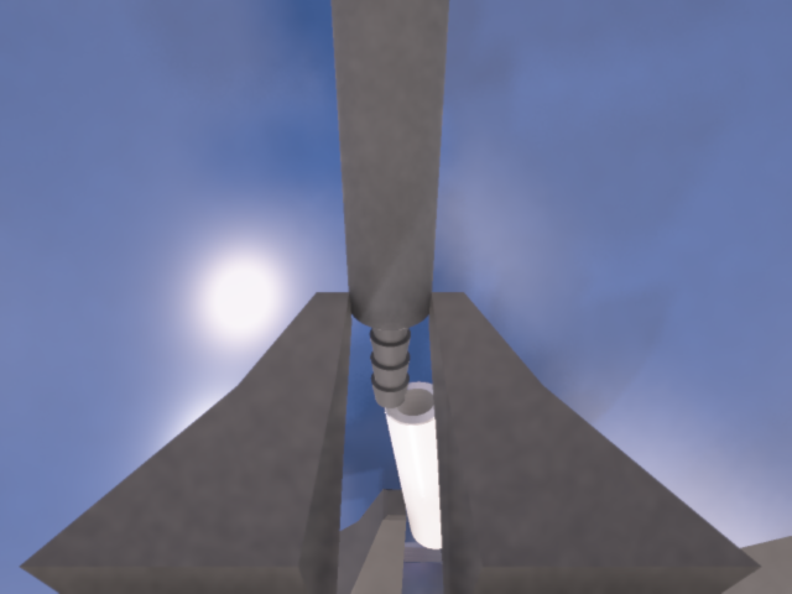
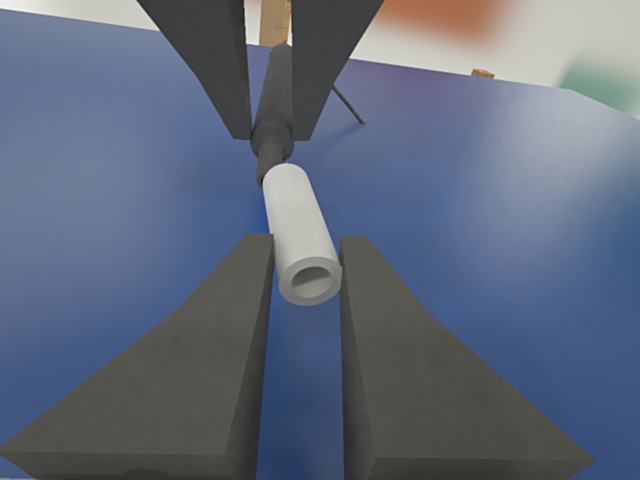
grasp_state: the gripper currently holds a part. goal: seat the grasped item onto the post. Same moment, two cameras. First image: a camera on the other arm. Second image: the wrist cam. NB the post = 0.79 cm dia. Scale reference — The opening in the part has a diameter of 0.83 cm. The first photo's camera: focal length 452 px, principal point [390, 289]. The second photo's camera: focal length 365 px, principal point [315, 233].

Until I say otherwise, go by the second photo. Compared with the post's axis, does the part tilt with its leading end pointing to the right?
No
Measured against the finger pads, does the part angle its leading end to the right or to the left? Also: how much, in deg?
11° left
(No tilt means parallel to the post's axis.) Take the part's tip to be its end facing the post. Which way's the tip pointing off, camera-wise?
Away from the camera.
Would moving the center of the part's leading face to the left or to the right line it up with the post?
Left
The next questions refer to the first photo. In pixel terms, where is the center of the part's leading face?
[415, 401]
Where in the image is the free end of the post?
[390, 397]
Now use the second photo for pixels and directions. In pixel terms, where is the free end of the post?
[267, 181]
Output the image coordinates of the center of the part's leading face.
[285, 184]
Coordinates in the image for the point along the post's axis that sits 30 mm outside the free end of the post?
[258, 253]
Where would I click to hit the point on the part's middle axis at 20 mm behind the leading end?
[296, 223]
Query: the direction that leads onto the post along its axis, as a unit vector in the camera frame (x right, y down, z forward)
[-0.03, -0.65, 0.76]
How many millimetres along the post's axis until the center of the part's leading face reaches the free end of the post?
1.2 mm
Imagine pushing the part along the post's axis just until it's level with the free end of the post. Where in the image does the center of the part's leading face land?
[285, 182]
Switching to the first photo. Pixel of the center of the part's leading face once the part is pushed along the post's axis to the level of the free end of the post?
[415, 397]
